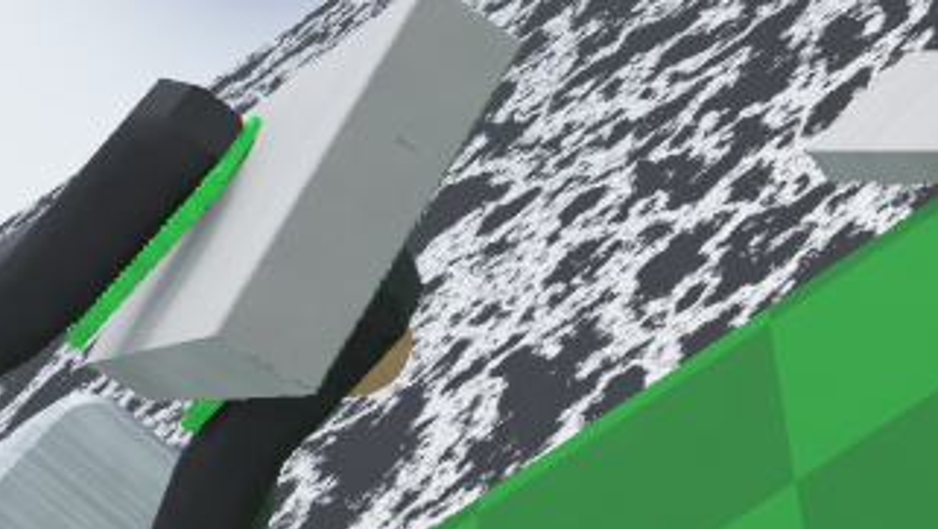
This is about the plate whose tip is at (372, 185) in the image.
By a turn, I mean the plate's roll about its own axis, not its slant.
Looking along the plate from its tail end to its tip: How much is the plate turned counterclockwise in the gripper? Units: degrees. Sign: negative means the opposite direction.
-8

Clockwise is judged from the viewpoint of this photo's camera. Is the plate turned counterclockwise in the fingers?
Yes
